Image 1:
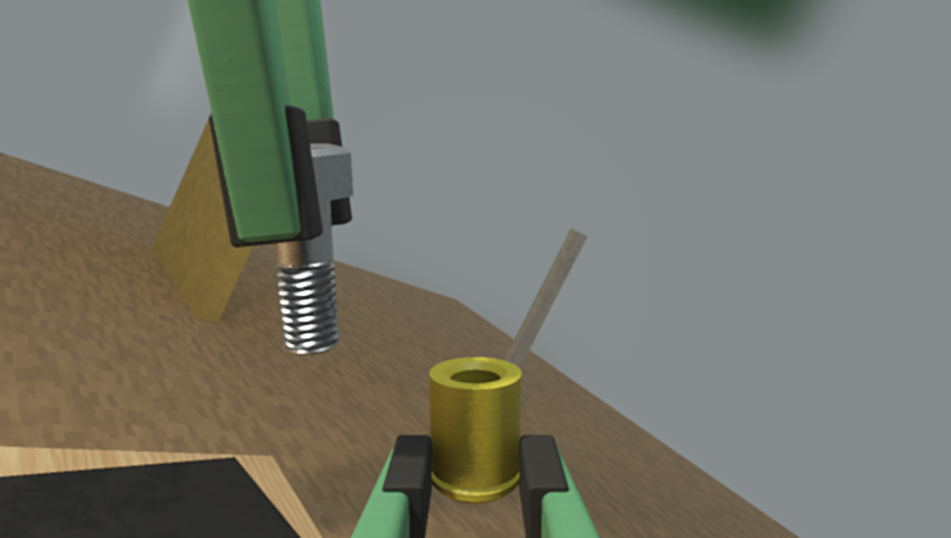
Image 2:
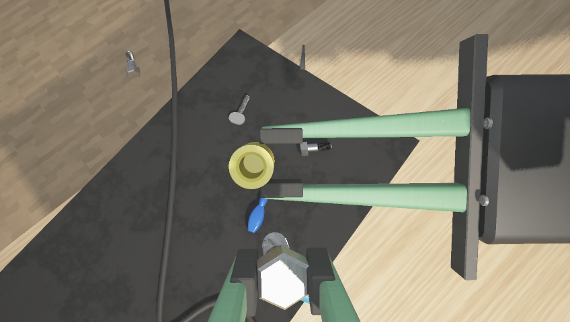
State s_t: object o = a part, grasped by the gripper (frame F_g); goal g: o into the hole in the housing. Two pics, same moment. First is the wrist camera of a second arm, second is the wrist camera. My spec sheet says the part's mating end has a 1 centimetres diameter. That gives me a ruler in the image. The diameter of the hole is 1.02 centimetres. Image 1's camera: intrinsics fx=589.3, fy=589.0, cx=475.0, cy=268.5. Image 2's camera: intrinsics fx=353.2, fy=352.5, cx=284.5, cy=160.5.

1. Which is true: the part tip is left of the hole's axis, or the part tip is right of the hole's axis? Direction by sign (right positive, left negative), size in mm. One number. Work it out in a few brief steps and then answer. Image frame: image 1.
Tip at (312,344), hole at (475,372)
Gap along the axis ≈ 8.6 mm
Pushed straight in, it lands at (314,389)
Its miss has a component of 161.1 px left
Scale that way ≈ 5.24 px/mm
Offset = 161.1 / 5.24 = 30.7 mm
Answer: -30.7
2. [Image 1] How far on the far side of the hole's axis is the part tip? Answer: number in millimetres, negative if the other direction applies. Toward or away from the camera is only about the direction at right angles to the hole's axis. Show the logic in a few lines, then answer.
Tip at (312,344), hole at (475,372)
Gap along the axis ≈ 8.6 mm
Pushed straight in, it lands at (314,389)
Its miss has a component of 9.6 px closer to the camera
Scale that way ≈ 1.85 px/mm
Offset = 9.6 / 1.85 = 5.2 mm
Answer: -5.2
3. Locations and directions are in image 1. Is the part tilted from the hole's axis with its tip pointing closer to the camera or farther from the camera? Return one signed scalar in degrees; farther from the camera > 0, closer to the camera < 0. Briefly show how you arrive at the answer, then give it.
Tip at (312,344)
10 mm back along its center line: (308,292)
If it were straight, that would be at (309,291)
The difference has a component of 1.4 px closer to the camera
At about 1.41 px/mm, that's 1.4 / 1.41 = 1.0 mm
Its rear end leans asin(1.0 / 10) = 6° that way, so its tip points farther from the camera
Answer: 6
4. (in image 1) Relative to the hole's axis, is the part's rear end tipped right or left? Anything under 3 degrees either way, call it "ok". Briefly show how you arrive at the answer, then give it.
Tip at (312,344)
10 mm back along its center line: (308,292)
If it were straight, that would be at (309,291)
The difference has a component of 0.8 px left
At about 5.76 px/mm, that's 0.8 / 5.76 = 0.1 mm
Its rear end leans asin(0.1 / 10) = 1° that way, so its tip points right
Answer: ok
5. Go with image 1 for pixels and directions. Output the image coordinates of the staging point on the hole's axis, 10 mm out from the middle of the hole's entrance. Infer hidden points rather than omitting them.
(475,323)
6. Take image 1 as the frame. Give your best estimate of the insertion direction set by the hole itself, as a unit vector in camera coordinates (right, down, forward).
[0.00, 0.98, 0.17]
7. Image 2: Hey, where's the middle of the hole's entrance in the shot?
(251,167)
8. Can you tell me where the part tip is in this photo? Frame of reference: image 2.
(274,243)
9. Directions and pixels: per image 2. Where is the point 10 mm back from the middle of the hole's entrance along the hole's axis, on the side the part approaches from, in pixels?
(249,170)
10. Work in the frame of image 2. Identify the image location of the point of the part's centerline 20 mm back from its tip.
(279,263)
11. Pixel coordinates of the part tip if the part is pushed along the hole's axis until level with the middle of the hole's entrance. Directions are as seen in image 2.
(274,236)
